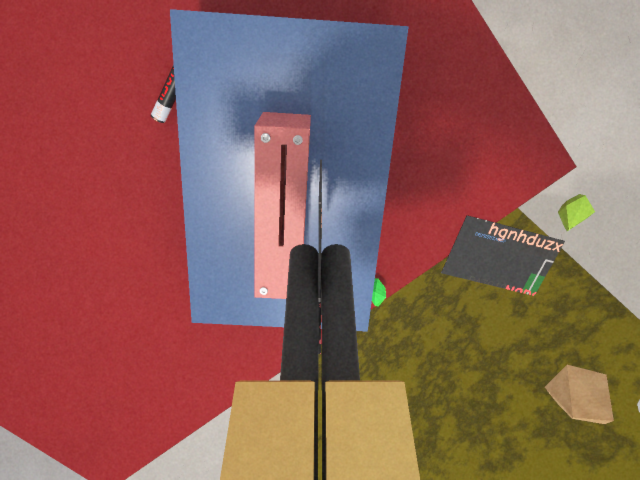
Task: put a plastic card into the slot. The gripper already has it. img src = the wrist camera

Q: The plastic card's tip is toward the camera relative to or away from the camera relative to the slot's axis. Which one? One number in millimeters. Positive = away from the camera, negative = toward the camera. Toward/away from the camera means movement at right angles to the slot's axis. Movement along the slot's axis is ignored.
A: 3.8
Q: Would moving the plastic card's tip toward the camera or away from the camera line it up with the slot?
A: Toward
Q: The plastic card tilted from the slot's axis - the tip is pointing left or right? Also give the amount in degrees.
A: Right, 1°
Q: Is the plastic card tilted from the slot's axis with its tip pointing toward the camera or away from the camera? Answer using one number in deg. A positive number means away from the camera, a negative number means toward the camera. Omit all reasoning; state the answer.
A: 5
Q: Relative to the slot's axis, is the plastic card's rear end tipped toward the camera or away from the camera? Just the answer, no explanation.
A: Toward
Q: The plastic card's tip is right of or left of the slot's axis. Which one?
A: Right
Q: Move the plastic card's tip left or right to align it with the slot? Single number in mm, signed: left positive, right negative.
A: 20.3
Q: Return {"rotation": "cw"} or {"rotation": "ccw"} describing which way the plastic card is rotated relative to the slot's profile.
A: {"rotation": "ccw"}
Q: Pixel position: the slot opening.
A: (282, 198)
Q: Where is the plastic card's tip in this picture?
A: (320, 211)
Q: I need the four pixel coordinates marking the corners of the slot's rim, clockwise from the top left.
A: (281, 144), (287, 144), (283, 246), (278, 246)
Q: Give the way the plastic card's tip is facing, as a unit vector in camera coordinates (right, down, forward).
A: [0.01, -0.35, 0.94]
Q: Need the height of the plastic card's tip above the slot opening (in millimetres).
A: 4.7 mm
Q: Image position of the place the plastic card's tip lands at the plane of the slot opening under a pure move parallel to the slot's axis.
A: (320, 208)
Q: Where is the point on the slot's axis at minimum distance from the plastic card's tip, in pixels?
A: (281, 201)
